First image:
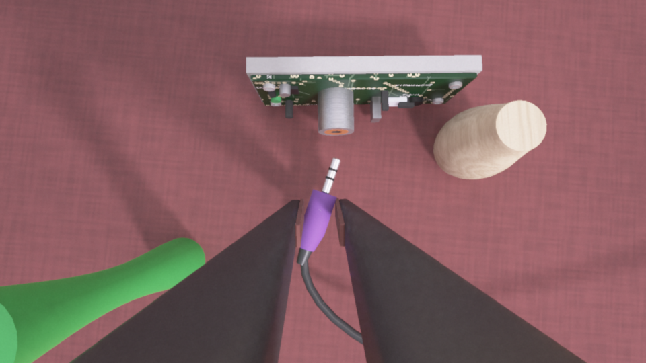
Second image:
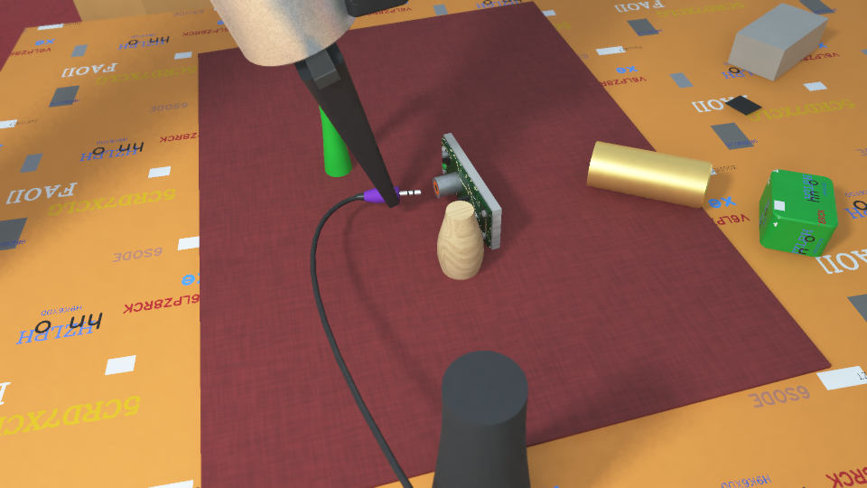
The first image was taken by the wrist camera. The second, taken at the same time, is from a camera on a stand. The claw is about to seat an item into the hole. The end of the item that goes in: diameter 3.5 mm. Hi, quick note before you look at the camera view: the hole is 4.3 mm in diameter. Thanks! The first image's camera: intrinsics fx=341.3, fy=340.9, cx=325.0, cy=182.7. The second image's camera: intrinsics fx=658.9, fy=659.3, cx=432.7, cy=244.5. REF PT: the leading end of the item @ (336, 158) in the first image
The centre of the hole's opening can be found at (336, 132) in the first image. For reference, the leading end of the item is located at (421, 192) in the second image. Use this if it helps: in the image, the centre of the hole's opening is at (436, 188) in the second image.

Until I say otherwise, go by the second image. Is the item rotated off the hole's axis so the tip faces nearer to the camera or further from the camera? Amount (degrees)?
17 deg nearer

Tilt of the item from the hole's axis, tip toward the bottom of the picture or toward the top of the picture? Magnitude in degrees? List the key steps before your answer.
Tip at (421, 192)
30 mm back along its center line: (374, 195)
If it were straight, that would be at (375, 204)
The difference has a component of 9.1 px toward the top of the picture
At about 1.6 px/mm, that's 9.1 / 1.6 = 5.7 mm
Its tail end leans asin(5.7 / 30) = 11° that way, so its tip points toward the bottom of the picture
So: 11 deg down
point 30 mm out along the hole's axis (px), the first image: (337, 210)
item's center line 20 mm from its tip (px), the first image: (320, 208)
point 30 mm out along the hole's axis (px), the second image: (391, 200)
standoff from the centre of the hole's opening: 10.2 mm
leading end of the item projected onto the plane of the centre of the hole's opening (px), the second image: (436, 188)
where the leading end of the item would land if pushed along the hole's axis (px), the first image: (336, 132)

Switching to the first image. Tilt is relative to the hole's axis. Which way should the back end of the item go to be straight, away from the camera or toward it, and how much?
Toward the camera, 2 degrees.

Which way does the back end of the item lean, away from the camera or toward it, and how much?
Away from the camera, 2 degrees.

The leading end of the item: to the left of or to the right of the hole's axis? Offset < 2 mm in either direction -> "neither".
neither
